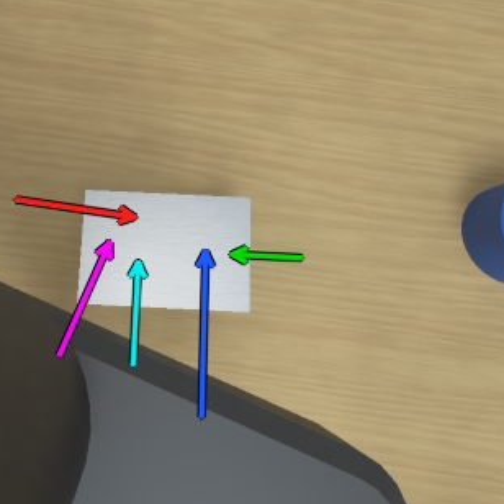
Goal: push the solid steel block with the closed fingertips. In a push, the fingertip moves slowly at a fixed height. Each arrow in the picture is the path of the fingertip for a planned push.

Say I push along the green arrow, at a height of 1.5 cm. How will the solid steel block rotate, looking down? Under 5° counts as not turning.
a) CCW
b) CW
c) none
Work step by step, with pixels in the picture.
The push goes from (300, 257) to (232, 254).
In the picture, it goes mostly left.
The center of mass is at (164, 252).
The push's line passes through the center of mass.
Pushing left, through the center of mass, slides it with almost no turn.
Answer: c
